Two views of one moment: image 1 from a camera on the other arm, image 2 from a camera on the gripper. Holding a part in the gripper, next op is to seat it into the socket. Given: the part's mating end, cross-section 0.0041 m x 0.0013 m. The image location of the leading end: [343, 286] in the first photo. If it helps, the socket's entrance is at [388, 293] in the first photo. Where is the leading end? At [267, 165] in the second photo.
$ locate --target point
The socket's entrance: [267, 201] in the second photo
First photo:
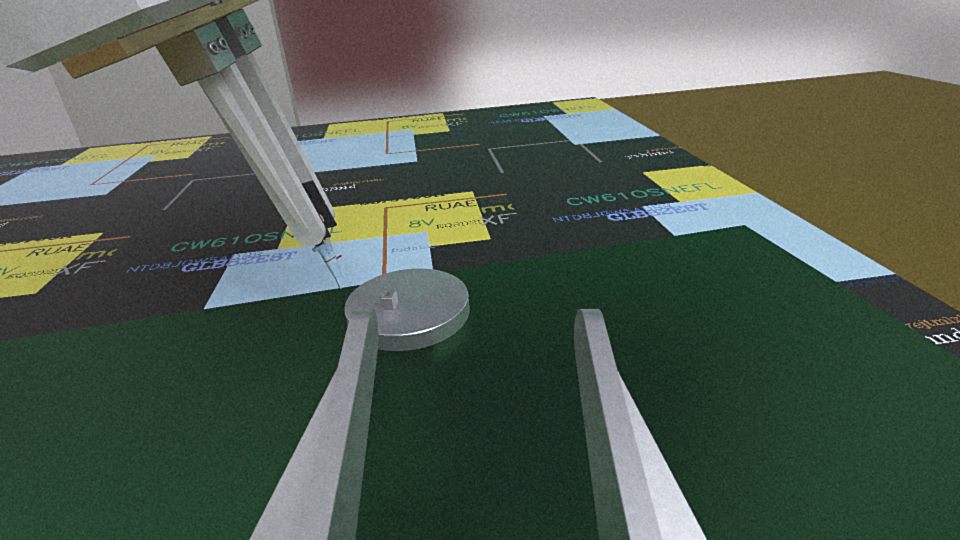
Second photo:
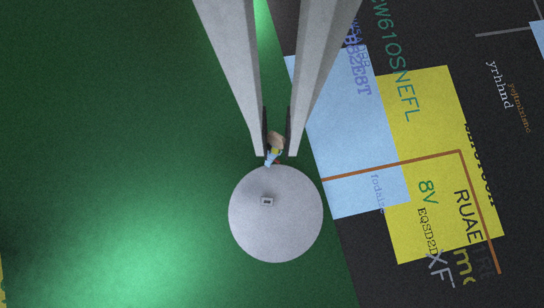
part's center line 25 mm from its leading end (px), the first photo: [324, 246]
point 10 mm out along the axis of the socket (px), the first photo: [386, 278]
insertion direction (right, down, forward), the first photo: [0.07, 0.87, 0.49]
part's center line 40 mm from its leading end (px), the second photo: [276, 139]
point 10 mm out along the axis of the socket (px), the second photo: [268, 202]
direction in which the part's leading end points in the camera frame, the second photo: [-0.15, 0.39, 0.91]
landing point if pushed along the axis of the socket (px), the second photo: [266, 166]
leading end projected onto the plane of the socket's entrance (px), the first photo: [344, 295]
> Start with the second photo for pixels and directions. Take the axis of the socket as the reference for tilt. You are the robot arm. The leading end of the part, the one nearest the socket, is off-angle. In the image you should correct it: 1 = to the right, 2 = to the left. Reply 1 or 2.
1
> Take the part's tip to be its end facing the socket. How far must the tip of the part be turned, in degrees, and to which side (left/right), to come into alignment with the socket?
3.4 degrees, right
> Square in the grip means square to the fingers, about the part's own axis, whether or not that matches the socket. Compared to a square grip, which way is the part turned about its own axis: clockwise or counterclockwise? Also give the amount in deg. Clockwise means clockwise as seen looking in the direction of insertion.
Hard to tell from this view: somewhere between 50.0 degrees clockwise and 10.0 degrees clockwise. A closer look or another angle would help.
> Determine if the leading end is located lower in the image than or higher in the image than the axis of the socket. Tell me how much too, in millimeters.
higher, 24.7 mm
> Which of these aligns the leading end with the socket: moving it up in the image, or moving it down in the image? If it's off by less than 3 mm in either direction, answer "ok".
down
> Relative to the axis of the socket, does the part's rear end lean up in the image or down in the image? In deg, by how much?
up, 14.1 degrees
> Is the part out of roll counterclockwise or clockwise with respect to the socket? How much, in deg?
Can't tell exactly from this view: somewhere between 44.0 degrees clockwise and 3.0 degrees clockwise. I'd look again from closer, or from another side.
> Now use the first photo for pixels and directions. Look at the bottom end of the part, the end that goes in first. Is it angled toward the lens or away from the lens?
toward
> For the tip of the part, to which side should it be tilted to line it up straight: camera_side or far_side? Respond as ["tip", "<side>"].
["tip", "far_side"]
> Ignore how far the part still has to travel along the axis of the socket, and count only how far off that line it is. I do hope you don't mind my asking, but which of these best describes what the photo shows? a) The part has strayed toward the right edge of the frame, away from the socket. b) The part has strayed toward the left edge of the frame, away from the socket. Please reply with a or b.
b
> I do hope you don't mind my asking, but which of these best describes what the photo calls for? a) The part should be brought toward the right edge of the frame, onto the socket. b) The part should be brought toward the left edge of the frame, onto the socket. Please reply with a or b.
a
